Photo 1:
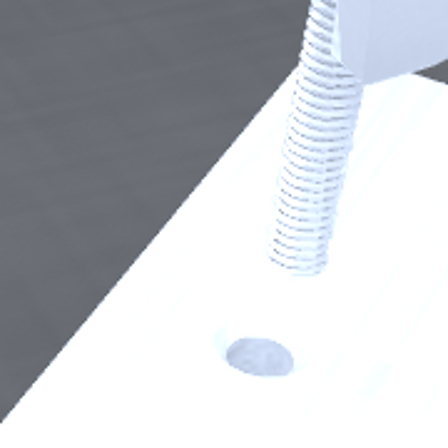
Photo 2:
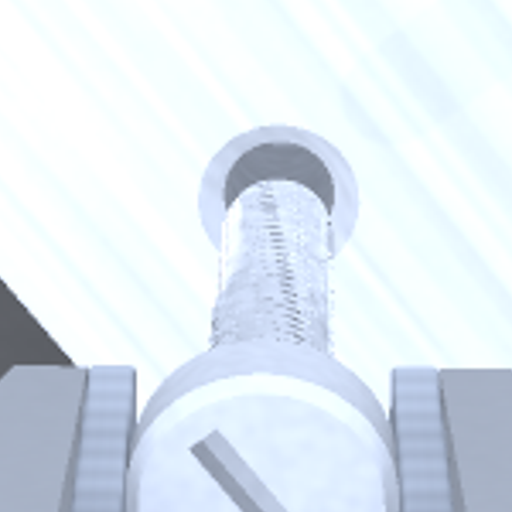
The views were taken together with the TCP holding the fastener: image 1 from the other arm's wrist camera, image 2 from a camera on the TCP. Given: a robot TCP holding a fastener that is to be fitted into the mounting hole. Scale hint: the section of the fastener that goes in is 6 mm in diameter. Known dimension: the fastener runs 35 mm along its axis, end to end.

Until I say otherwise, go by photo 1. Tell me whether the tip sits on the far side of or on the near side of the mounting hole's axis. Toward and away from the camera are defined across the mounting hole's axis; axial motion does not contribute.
far side
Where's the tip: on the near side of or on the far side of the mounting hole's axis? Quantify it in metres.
far side, 0.0009 m
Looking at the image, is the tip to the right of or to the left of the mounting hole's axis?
right
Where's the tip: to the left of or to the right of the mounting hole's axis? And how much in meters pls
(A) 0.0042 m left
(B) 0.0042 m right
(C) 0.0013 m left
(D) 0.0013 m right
D
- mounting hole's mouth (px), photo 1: (262, 346)
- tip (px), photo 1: (293, 263)
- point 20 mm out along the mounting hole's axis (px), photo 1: (298, 164)
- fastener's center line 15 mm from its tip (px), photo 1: (322, 120)
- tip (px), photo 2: (277, 228)
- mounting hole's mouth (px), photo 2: (278, 202)
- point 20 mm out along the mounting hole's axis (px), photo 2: (271, 328)
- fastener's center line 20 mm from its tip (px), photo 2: (269, 369)
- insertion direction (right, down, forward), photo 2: [0.00, -0.33, 0.94]
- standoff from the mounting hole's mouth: 0.0092 m
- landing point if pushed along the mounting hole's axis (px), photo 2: (280, 176)
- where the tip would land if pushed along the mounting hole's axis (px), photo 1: (277, 343)
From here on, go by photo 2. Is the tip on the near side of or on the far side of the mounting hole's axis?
near side
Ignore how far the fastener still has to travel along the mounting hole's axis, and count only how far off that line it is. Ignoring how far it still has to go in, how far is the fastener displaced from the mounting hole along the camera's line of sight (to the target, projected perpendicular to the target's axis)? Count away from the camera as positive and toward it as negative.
-1.6 mm
